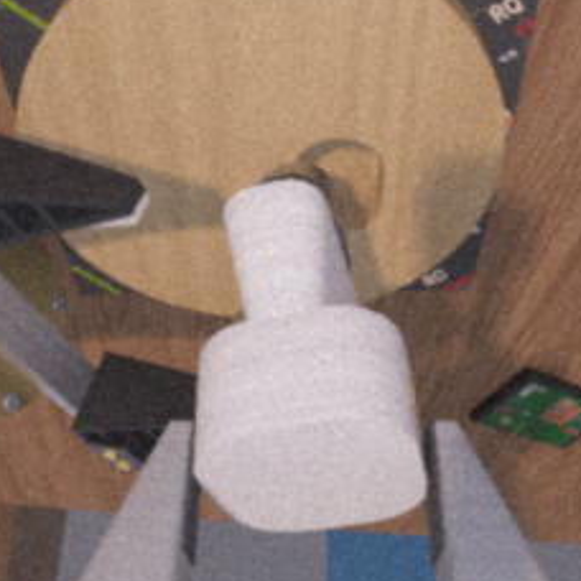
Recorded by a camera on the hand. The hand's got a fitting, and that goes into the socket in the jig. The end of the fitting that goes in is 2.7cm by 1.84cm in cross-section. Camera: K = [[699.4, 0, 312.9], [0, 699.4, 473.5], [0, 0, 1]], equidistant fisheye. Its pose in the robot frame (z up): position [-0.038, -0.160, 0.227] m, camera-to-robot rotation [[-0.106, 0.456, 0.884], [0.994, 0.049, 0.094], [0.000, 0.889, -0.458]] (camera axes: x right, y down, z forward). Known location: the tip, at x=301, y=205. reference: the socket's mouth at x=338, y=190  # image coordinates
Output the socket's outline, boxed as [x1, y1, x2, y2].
[292, 141, 384, 235]
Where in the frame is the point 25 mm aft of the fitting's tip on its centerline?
x=305, y=284
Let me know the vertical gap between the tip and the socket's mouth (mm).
5.6
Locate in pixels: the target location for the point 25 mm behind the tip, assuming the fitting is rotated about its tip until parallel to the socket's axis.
x=300, y=284
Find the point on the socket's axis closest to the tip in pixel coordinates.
x=338, y=206
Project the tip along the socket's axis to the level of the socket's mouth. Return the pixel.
x=301, y=190
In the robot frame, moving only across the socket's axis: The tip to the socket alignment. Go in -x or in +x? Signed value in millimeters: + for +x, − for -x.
-0.8
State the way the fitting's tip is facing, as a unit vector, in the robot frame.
[0.00, -0.04, -1.00]
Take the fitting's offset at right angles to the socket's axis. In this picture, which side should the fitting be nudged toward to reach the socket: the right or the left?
It should be nudged toward the right.
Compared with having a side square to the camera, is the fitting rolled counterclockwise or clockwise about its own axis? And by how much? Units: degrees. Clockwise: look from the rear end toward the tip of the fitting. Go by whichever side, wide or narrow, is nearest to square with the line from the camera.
13° counterclockwise
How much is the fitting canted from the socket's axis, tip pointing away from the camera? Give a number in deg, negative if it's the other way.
0
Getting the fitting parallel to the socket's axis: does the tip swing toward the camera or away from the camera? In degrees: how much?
0°
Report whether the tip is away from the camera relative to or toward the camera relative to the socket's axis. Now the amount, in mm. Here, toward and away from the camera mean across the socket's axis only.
0.2 mm toward
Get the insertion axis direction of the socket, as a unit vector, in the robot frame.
[0.00, 0.00, -1.00]
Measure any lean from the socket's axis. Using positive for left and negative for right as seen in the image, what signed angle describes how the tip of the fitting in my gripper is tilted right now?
3°
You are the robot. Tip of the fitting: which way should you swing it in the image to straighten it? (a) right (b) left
a
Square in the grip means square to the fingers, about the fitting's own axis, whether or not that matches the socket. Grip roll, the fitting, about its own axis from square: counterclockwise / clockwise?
Counterclockwise
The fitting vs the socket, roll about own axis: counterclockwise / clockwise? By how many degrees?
14° counterclockwise
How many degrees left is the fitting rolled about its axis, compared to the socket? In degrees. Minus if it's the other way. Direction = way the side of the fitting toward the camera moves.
+14
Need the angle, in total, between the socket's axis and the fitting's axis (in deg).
3
